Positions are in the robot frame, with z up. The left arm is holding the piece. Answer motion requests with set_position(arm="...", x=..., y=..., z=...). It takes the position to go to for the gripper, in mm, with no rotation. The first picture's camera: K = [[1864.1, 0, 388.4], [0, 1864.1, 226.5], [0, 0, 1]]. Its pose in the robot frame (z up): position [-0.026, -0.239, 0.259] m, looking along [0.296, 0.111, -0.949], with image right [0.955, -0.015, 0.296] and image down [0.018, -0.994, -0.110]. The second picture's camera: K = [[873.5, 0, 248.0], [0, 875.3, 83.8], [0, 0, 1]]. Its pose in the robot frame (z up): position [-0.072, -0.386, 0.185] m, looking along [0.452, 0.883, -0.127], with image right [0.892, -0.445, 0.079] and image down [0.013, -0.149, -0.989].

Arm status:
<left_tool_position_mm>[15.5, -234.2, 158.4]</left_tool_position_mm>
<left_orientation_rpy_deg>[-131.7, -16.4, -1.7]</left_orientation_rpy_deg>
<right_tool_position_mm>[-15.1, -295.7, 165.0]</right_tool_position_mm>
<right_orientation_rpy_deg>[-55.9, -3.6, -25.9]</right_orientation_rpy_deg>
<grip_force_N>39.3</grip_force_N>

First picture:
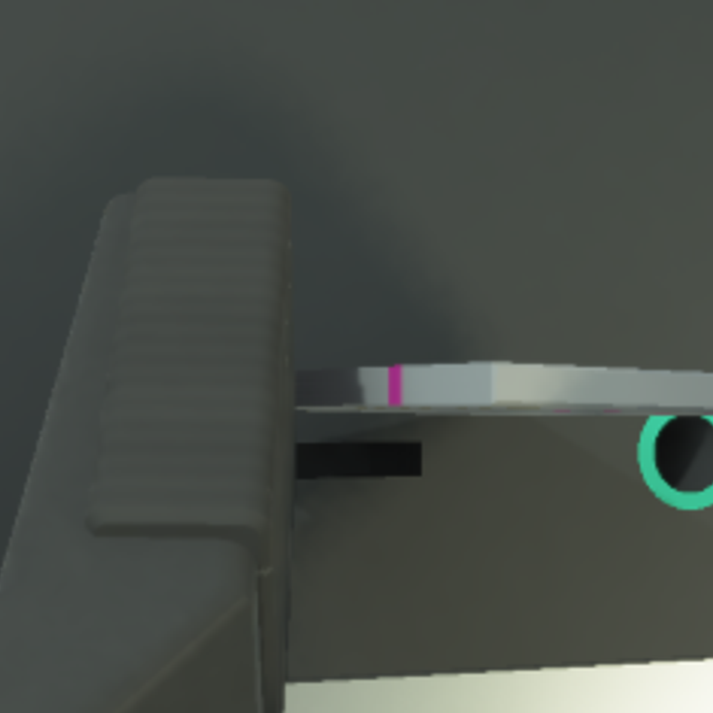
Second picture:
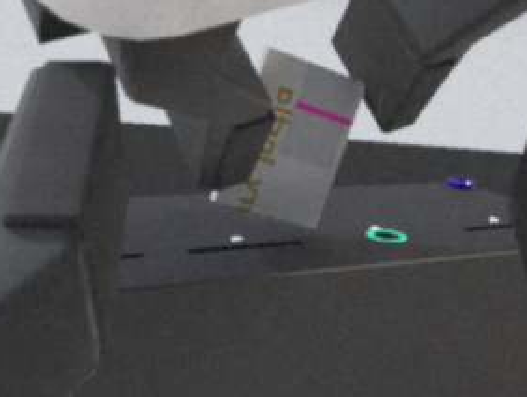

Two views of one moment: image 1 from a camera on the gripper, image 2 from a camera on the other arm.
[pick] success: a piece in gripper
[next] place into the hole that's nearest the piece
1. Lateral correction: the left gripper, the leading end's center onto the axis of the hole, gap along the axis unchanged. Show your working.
Now at [15.5, -234.2, 158.4]
Move by [-5.7, -4.4, 0.0]
x: 15.5 - 5.7 = 9.8
y: -234.2 - 4.4 = -238.6
z: 158.4 + 0.0 = 158.4
So: set_position(arm="left", x=9.8, y=-238.6, z=158.4)
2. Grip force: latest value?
39.3 N
